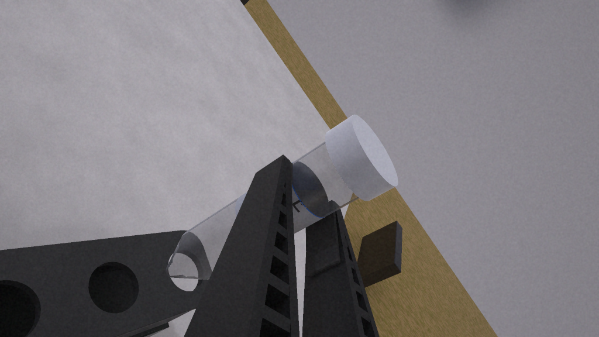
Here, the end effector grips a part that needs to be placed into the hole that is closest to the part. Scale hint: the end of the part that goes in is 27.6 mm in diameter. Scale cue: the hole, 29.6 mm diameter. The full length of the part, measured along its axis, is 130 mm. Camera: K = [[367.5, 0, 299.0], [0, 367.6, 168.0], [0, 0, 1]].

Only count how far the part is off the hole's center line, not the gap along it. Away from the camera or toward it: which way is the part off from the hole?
away
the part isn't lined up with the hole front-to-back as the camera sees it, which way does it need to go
forward, toward the camera
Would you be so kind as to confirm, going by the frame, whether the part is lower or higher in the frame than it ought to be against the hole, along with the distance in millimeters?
Lower, 9.1 mm
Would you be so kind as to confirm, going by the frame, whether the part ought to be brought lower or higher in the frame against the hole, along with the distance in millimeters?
Higher, 9.1 mm
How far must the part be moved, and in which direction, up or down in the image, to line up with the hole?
9.1 mm up
